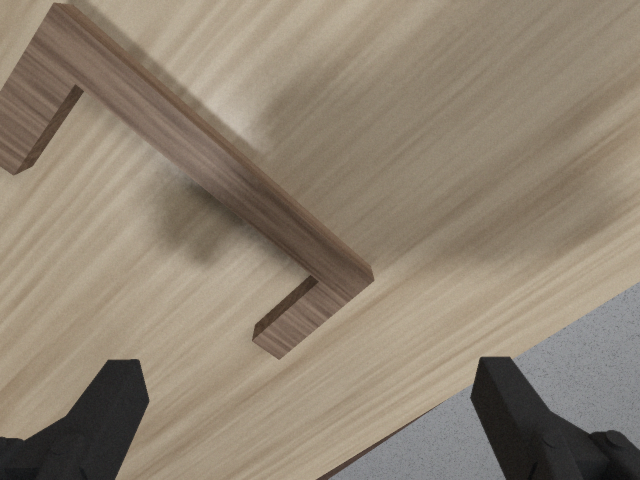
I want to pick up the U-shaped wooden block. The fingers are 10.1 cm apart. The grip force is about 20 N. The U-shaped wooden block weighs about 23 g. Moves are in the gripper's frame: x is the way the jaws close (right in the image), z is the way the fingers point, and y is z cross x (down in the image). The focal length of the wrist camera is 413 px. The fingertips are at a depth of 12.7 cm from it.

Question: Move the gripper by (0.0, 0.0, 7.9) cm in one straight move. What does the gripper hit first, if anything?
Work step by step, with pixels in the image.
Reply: Path of the gripper's tip: (311, 380) to (311, 254)
Height above the table: 5.7 cm to -2.2 cm
After 5.8 cm, a finger hits the table at (426, 295).
Answer: The table
